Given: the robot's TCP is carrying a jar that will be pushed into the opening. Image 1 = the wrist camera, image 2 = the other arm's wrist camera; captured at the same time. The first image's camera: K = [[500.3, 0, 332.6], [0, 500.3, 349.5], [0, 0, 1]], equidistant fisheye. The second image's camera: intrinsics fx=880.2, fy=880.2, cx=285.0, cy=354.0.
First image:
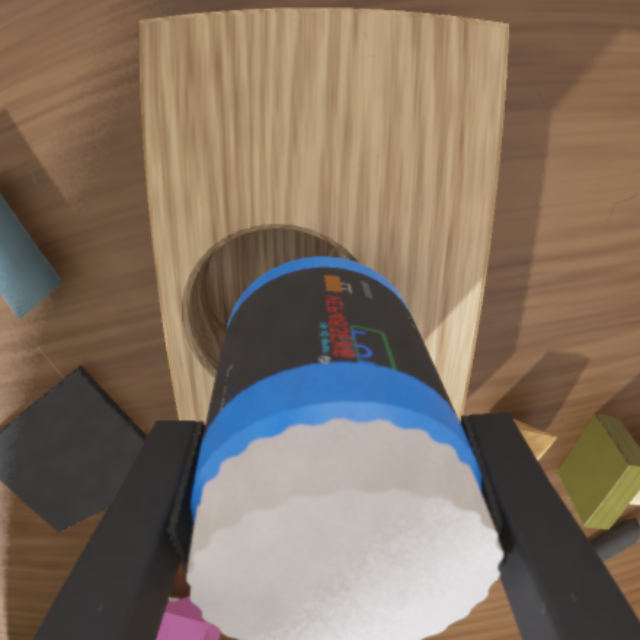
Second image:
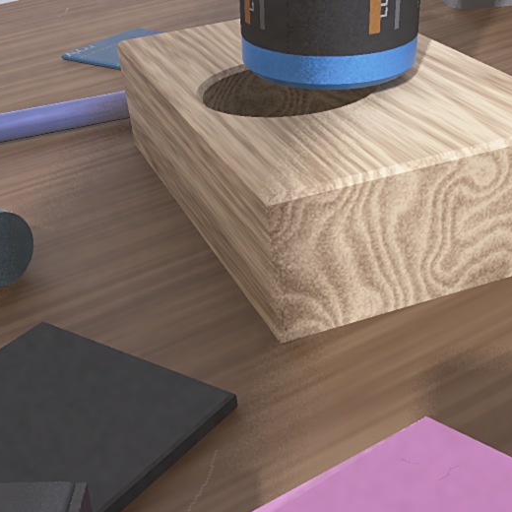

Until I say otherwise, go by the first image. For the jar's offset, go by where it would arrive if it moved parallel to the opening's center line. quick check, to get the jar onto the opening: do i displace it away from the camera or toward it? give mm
toward the camera, 2.4 mm
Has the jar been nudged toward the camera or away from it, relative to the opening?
Away from it
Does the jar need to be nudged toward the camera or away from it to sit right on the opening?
Toward it
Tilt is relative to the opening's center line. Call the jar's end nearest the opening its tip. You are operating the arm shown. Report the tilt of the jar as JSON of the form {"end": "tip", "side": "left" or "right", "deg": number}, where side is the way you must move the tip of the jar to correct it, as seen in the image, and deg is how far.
{"end": "tip", "side": "right", "deg": 4}
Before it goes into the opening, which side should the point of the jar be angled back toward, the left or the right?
It should be angled back toward the right.
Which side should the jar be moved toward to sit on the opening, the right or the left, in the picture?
left
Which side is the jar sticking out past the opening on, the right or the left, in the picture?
right
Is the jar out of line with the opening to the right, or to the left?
right
